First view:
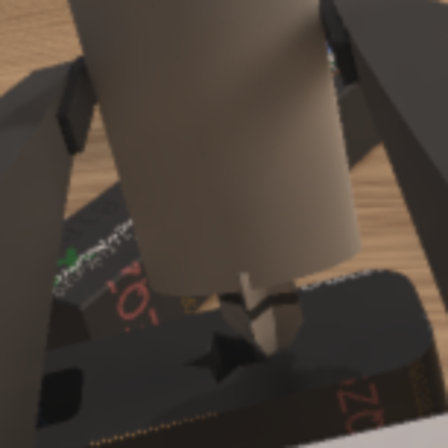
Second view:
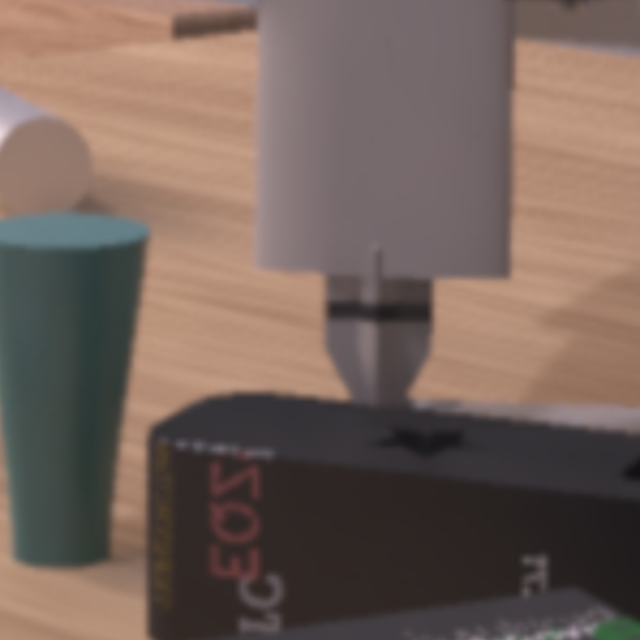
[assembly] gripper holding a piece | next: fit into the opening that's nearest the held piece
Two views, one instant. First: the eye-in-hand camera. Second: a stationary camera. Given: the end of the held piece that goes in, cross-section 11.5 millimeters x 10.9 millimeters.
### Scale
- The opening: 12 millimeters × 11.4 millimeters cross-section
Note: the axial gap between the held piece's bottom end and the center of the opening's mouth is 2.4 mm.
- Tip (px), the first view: [272, 342]
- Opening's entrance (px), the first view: [228, 353]
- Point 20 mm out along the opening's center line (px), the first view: [192, 236]
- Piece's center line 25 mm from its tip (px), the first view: [239, 198]
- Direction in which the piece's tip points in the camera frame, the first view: [0.21, 0.87, 0.44]
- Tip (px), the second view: [378, 403]
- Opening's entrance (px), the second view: [427, 440]
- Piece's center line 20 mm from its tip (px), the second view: [381, 215]
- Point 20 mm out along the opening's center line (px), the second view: [432, 252]
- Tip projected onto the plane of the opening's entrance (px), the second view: [378, 425]
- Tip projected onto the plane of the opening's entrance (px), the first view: [276, 356]

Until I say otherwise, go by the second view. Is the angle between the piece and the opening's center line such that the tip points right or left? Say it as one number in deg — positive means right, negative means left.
+0.3

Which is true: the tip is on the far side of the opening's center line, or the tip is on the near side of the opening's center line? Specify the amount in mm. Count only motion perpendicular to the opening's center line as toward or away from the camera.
5.6 mm to the far side

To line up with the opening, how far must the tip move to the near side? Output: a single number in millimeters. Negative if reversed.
+5.6

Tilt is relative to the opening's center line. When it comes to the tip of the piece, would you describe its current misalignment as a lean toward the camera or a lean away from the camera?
Toward

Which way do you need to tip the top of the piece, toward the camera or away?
toward
